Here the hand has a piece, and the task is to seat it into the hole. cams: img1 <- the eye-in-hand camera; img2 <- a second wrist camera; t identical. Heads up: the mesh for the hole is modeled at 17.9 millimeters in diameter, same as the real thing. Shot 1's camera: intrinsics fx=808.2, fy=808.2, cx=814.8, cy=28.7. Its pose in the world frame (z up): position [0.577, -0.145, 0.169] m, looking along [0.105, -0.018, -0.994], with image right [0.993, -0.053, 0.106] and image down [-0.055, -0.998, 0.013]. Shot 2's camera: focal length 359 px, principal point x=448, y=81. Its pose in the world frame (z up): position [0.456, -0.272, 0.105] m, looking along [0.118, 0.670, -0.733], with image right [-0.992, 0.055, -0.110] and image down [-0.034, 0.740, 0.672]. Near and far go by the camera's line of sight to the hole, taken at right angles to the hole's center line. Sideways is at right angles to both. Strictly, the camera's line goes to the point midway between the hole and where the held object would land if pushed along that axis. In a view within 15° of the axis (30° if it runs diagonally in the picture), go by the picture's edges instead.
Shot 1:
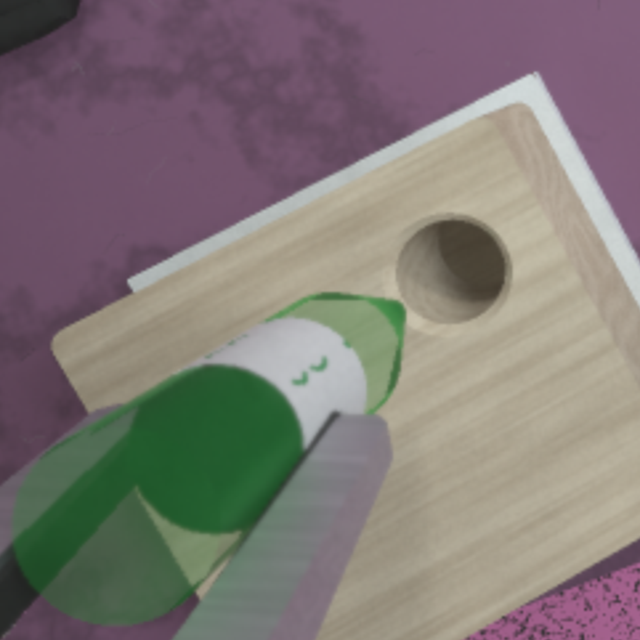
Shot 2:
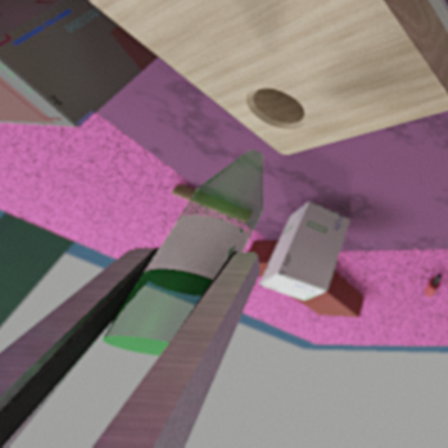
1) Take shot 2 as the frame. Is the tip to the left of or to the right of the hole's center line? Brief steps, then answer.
Tip at x=255, y=154, hole at x=277, y=109
Gap along the axis ≈ 18.3 mm
Pushed straight in, it lands at x=282, y=110
Its miss has a component of 4.9 px to the right
Scale that way ≈ 3.12 px/mm
Offset = 4.9 / 3.12 = 1.6 mm
=> right

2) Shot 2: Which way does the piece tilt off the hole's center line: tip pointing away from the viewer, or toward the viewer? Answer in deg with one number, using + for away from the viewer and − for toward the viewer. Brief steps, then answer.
If it were straight, the piece would be seen about 62° from end-on
It's seen about 60° from end-on
Its tail end leans 62 - 60 = 2° toward the viewer, so its tip points away from the viewer
=> +2

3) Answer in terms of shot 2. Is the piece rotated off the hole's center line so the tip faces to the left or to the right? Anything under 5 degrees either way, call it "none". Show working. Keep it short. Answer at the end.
Tip at x=255, y=154
30 mm back along its center line: x=200, y=255
If it were straight, that would be at x=193, y=255
The difference has a component of 6.3 px to the right
At about 4.47 px/mm, that's 6.3 / 4.47 = 1.4 mm
Its tail end leans asin(1.4 / 30) = 3° that way, so its tip points to the left
=> none
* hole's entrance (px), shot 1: x=448, y=274
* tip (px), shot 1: x=391, y=313
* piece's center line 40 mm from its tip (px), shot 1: x=188, y=470
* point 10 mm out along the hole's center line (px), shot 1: x=425, y=295
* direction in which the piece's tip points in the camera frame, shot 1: [-0.04, -0.02, 1.00]
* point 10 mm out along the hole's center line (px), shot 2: x=262, y=132
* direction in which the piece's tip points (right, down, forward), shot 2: [0.04, -0.67, 0.74]
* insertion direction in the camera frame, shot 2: [0.11, -0.67, 0.73]
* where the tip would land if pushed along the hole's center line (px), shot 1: x=436, y=274
